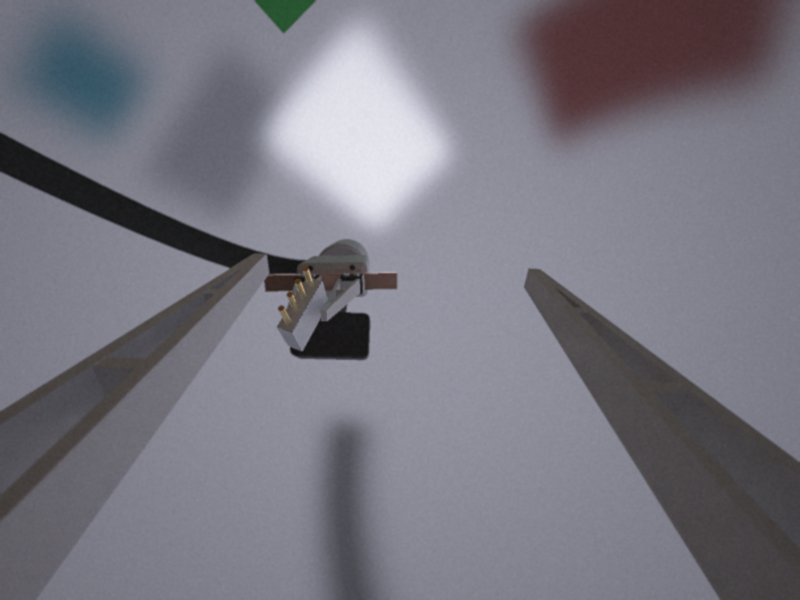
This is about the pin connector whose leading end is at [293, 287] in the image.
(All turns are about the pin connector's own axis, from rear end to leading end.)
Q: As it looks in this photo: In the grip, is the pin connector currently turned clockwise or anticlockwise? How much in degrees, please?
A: Clockwise, 23 degrees
